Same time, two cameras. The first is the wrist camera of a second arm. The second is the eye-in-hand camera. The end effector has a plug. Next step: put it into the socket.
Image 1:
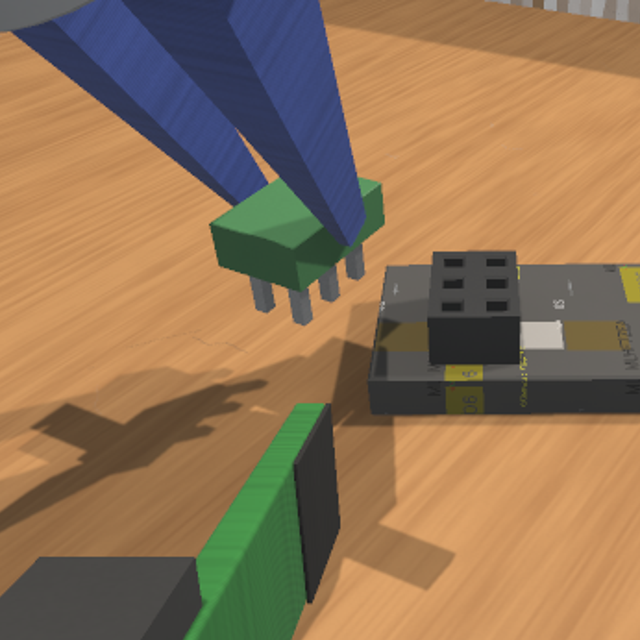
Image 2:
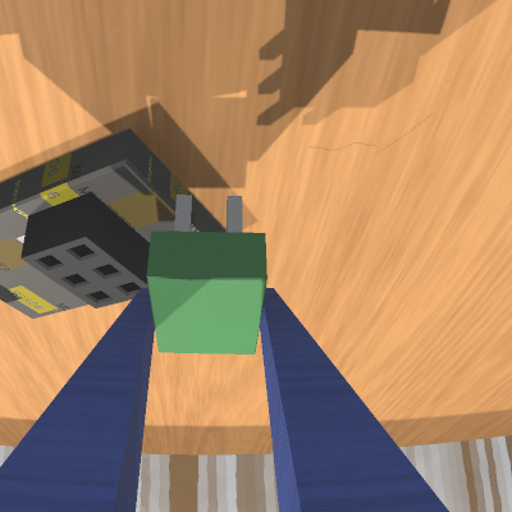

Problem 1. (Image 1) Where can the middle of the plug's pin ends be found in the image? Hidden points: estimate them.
[312, 291]
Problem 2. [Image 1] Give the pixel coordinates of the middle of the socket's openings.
[474, 282]
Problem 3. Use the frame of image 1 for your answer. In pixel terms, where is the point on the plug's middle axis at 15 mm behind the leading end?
[304, 242]
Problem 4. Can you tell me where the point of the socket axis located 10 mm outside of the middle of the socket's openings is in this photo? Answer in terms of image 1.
[473, 248]
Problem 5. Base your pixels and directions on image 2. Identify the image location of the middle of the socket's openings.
[91, 276]
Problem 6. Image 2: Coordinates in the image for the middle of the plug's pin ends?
[209, 229]
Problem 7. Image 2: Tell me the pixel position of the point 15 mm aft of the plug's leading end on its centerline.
[208, 279]
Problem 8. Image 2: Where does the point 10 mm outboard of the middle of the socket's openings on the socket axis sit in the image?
[87, 306]
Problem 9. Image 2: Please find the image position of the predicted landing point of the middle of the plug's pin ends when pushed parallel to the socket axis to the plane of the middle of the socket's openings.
[209, 226]
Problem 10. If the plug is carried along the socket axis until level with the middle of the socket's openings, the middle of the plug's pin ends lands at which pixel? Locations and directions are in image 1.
[312, 295]
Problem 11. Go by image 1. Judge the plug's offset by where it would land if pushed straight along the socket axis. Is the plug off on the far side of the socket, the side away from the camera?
No
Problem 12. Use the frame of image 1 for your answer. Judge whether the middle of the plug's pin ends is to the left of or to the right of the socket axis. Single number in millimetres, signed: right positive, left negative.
-44
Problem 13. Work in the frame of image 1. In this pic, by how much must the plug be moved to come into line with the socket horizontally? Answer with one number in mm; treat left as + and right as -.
-44 mm
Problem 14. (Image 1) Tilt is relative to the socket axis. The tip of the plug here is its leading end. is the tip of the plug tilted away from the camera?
yes
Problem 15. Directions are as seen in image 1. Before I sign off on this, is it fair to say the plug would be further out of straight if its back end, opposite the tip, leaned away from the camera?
No
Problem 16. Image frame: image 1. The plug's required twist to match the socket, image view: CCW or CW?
CCW
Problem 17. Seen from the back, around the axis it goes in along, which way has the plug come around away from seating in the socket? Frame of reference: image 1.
Clockwise
